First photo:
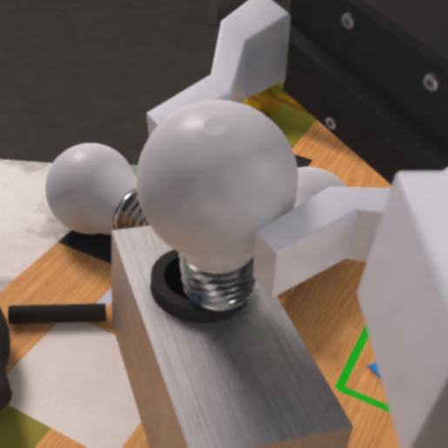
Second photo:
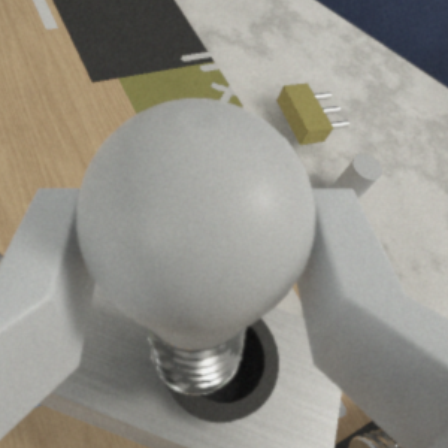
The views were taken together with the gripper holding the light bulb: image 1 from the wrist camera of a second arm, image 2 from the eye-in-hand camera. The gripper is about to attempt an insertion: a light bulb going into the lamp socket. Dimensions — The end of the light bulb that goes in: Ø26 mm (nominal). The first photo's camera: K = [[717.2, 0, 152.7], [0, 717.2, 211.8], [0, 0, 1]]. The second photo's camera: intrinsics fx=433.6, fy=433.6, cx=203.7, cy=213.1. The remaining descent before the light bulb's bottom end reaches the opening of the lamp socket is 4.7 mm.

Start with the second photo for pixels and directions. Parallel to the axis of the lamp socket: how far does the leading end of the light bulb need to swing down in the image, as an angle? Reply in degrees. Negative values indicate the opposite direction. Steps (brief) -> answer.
Leading end at (196, 352)
50 mm back along its center line: (196, 234)
If it were straight, that would be at (248, 294)
The difference has a component of 60.8 px up in the image
At about 4.61 px/mm, that's 60.8 / 4.61 = 13.2 mm
Its tail end leans asin(13.2 / 50) = 15° that way, so its leading end points down in the image
Final answer: -15
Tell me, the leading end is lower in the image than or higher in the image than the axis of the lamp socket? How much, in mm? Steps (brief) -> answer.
Leading end at (196, 352), lamp socket at (223, 355)
Gap along the axis ≈ 4.7 mm
Pushed straight in, it lands at (193, 356)
Its miss has a component of 2.4 px down in the image
Scale that way ≈ 3.43 px/mm
Offset = 2.4 / 3.43 = 0.7 mm
Final answer: Lower, 0.7 mm
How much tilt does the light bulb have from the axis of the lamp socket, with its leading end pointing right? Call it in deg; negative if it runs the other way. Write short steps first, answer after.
Leading end at (196, 352)
50 mm back along its center line: (196, 234)
If it were straight, that would be at (248, 294)
The difference has a component of 47.6 px left
At about 4.87 px/mm, that's 47.6 / 4.87 = 9.8 mm
Its tail end leans asin(9.8 / 50) = 11° that way, so its leading end points right
Final answer: 11
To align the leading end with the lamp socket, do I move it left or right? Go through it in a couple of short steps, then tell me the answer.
Leading end at (196, 352), lamp socket at (223, 355)
Gap along the axis ≈ 4.7 mm
Pushed straight in, it lands at (193, 356)
Its miss has a component of 29.8 px left
Scale that way ≈ 3.25 px/mm
Offset = 29.8 / 3.25 = 9.2 mm
Final answer: Right
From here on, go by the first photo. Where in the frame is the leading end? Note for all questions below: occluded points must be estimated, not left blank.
(218, 279)
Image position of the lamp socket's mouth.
(200, 276)
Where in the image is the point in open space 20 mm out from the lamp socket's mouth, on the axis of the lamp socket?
(204, 232)
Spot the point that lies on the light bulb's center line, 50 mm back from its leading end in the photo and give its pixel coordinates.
(216, 191)
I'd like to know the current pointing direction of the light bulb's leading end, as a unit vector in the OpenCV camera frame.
[0.09, 0.59, 0.80]
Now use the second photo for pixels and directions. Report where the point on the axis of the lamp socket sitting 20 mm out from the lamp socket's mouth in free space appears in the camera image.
(242, 338)
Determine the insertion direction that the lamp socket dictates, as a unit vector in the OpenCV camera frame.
[-0.22, 0.49, 0.84]
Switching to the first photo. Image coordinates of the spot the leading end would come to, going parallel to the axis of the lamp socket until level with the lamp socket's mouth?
(217, 290)
